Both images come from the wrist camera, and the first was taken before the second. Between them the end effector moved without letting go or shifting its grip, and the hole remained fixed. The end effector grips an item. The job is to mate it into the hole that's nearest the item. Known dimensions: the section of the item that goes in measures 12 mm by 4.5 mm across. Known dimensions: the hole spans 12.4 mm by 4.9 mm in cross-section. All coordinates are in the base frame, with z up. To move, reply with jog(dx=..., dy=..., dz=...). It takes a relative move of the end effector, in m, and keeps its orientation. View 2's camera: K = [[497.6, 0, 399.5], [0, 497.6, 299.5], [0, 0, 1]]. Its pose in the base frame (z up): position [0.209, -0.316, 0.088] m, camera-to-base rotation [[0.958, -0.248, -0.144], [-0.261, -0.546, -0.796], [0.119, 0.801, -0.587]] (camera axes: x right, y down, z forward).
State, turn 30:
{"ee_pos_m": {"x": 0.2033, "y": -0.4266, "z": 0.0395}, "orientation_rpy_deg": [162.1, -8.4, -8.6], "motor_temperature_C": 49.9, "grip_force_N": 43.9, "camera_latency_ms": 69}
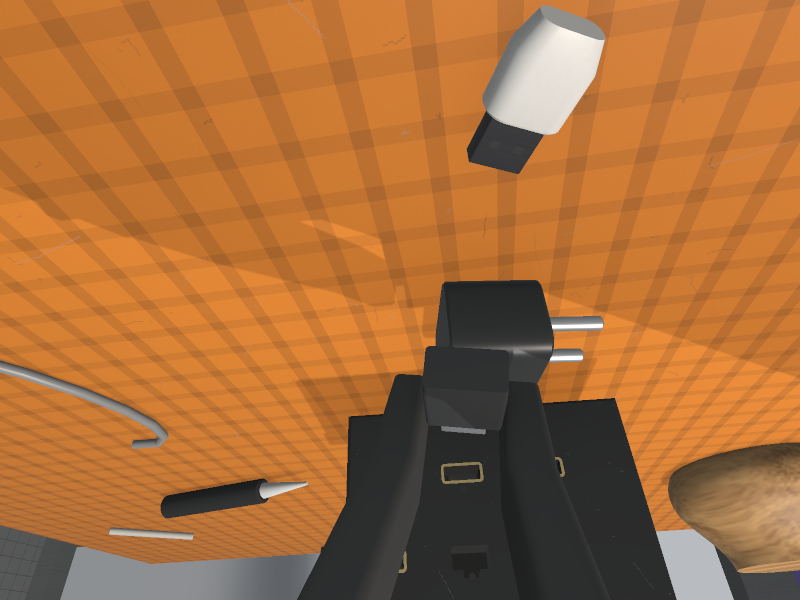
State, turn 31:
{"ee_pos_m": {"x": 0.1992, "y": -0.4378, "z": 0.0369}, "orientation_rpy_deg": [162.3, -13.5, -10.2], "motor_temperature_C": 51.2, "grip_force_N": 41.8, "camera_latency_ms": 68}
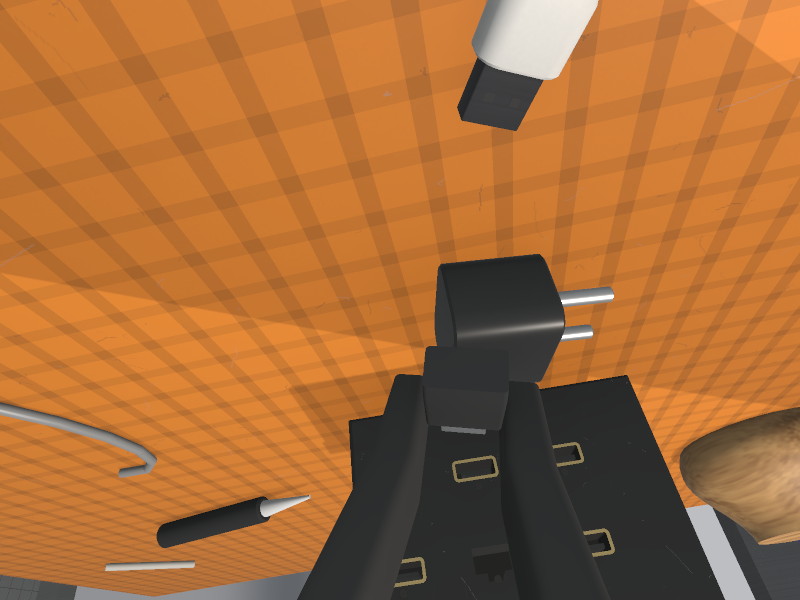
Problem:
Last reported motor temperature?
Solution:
51.2 C
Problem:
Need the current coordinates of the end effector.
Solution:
{"x": 0.1992, "y": -0.4378, "z": 0.0369}
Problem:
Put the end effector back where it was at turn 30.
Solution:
jog(dx=0.0041, dy=0.0112, dz=0.0026)
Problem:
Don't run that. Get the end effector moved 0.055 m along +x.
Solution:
jog(dx=0.0550, dy=0.0000, dz=0.0000)
